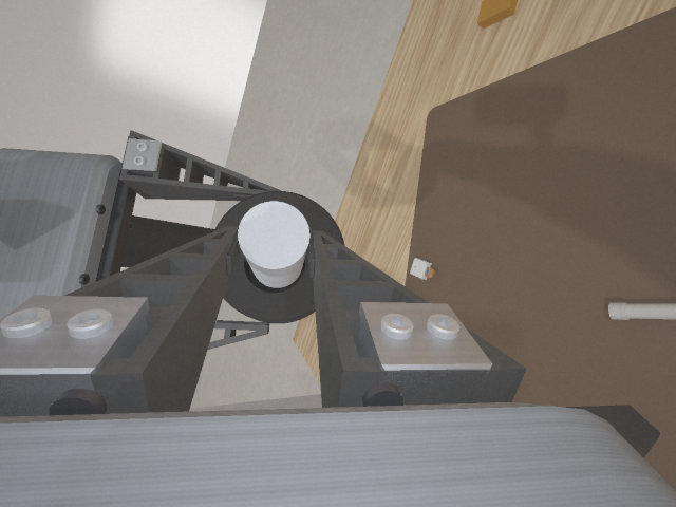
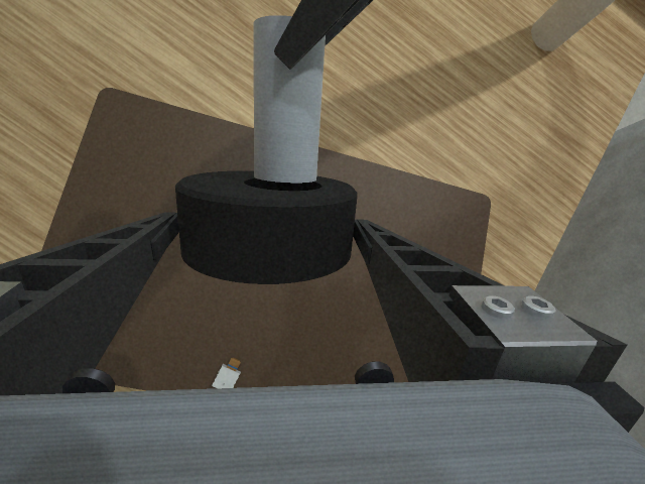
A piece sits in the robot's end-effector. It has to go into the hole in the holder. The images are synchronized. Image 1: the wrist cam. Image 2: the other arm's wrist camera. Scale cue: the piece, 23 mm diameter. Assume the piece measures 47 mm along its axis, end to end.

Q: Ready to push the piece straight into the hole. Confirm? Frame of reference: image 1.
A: Yes. It's lined up and straight, so guide it straight in.
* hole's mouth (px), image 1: [275, 262]
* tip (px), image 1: [277, 263]
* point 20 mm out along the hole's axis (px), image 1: [273, 252]
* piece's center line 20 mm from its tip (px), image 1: [276, 253]
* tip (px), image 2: [285, 177]
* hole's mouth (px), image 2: [283, 183]
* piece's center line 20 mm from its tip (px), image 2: [287, 120]
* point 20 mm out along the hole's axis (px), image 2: [285, 125]
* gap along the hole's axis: 2.0 mm
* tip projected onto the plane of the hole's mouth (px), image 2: [285, 183]
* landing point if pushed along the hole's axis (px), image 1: [277, 264]
